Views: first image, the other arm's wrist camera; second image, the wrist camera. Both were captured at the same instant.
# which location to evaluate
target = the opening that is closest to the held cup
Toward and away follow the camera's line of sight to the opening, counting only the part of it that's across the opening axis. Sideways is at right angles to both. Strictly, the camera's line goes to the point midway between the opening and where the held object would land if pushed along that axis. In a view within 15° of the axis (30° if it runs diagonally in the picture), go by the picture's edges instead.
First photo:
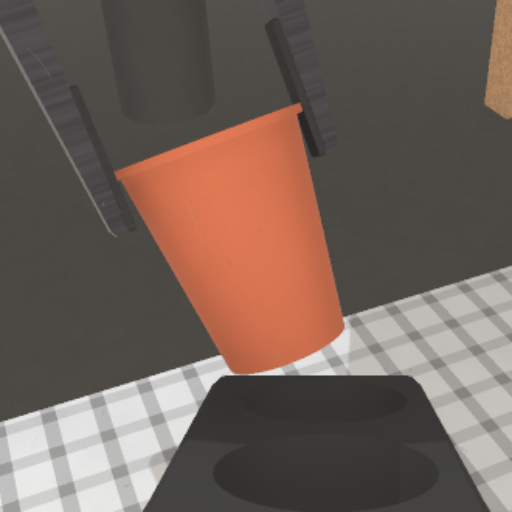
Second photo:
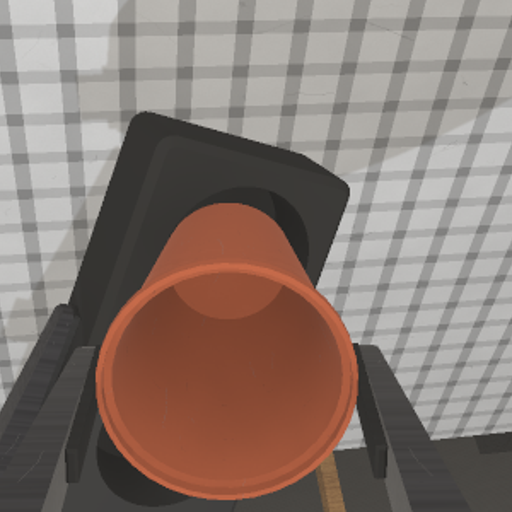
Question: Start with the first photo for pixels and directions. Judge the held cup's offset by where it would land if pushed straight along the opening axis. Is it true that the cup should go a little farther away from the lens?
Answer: No
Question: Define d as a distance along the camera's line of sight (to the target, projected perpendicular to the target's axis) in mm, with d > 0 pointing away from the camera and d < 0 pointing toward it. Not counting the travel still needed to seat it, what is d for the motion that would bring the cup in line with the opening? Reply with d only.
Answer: -3.6
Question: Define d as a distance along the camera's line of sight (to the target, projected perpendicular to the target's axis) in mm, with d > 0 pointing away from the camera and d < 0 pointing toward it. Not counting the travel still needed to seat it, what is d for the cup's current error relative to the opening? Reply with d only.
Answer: 3.6
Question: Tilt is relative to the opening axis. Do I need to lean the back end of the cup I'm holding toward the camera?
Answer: No.
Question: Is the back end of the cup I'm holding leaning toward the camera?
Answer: Yes.
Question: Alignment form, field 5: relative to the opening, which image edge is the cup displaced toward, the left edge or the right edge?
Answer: Left edge
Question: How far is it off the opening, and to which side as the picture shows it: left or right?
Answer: 8.6 mm to the left
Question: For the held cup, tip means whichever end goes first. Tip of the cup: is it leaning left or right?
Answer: Right.
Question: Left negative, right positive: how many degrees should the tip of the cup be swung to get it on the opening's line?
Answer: -20°
